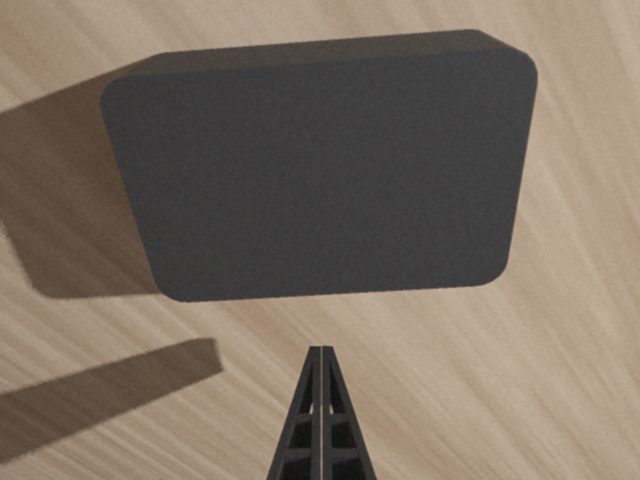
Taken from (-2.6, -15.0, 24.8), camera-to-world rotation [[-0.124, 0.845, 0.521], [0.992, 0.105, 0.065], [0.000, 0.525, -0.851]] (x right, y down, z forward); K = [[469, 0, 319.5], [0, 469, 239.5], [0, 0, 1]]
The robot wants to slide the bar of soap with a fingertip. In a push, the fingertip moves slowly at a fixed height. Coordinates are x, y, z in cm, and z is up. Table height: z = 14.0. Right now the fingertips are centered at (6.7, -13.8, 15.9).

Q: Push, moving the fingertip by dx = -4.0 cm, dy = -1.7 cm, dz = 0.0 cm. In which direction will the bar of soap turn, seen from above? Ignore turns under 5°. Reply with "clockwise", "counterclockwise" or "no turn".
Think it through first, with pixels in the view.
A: The push goes from (321, 365) to (269, 229).
In the view, it goes mostly up.
The center of mass is at (322, 172). Projected to the push's height, it's at (322, 185).
The push's line passes left of the center of mass.
Pushing up, left of the center of mass, turns it clockwise.
Answer: clockwise
